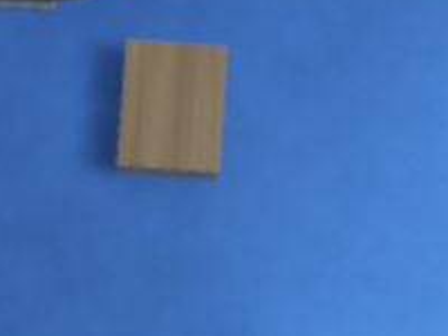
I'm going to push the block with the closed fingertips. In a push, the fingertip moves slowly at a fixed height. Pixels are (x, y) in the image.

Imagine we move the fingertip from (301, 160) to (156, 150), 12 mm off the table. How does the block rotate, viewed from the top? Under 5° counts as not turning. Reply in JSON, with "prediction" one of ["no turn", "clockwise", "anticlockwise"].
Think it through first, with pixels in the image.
In the image, it goes mostly left.
The center of mass is at (171, 110).
The push's line passes below the center of mass.
Pushing left, below the center of mass, turns it clockwise.
Answer: {"prediction": "clockwise"}
